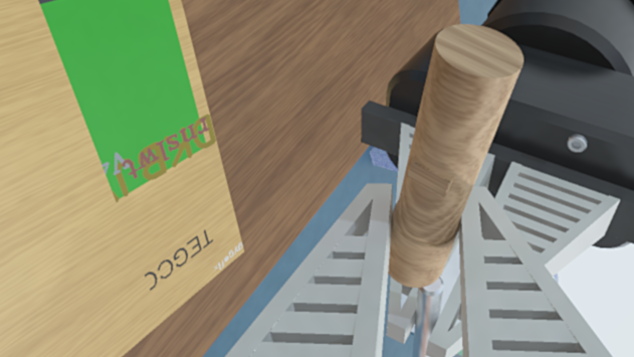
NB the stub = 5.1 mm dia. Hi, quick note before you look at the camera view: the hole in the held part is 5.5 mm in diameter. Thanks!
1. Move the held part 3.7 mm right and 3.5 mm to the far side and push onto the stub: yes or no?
No. Tilt the held part's tail end 8° left, pivoting on its leading end. Then make that move, and push it straight on.

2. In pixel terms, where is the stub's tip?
(431, 282)

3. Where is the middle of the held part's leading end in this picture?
(413, 260)

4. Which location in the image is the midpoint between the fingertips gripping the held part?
(425, 196)

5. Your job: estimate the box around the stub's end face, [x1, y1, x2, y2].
[421, 274, 441, 291]

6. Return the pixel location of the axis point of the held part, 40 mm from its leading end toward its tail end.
(468, 84)

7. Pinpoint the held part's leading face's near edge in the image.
(410, 288)

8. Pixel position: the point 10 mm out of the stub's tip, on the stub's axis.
(434, 252)

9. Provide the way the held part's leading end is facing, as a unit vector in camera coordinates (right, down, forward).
[-0.17, 0.72, 0.67]

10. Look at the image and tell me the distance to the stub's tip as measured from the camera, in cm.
10.6 cm

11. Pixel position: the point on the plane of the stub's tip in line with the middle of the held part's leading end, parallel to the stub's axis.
(410, 296)
